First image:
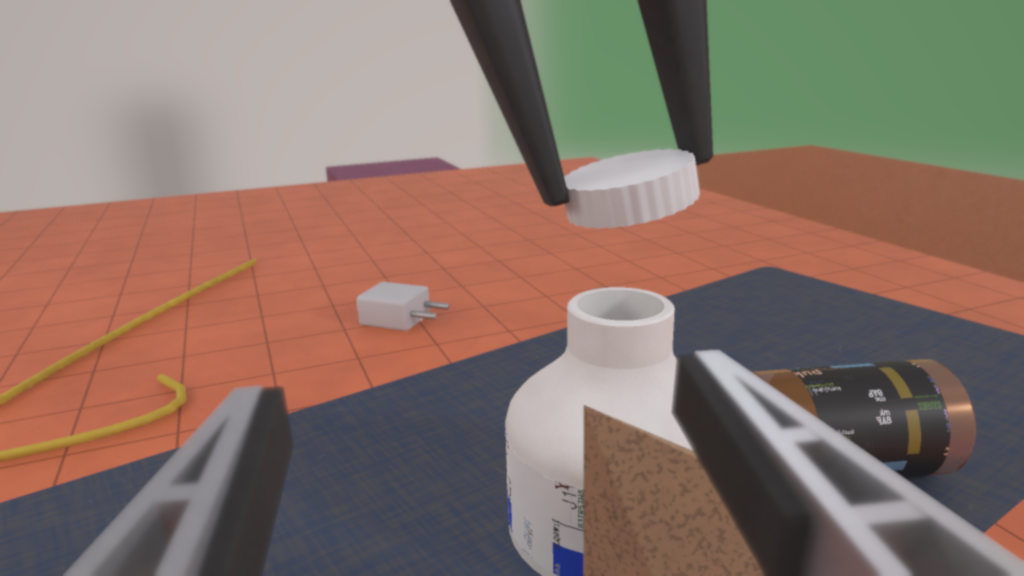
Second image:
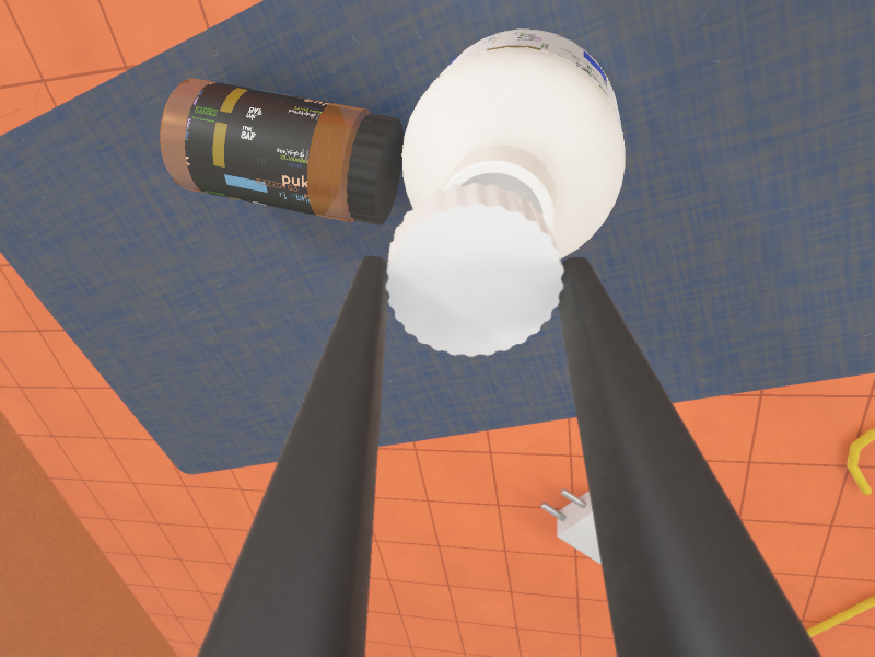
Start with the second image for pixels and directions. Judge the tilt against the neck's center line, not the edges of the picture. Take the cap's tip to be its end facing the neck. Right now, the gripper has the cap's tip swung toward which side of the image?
Left
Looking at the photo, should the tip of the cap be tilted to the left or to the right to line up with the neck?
To the right.
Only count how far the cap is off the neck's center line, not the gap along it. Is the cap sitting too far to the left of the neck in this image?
Yes
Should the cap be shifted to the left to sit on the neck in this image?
No
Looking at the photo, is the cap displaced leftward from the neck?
Yes
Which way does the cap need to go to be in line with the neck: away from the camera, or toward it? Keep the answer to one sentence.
It needs to go away from the camera.
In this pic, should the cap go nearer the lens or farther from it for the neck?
Farther
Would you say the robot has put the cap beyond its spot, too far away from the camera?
No
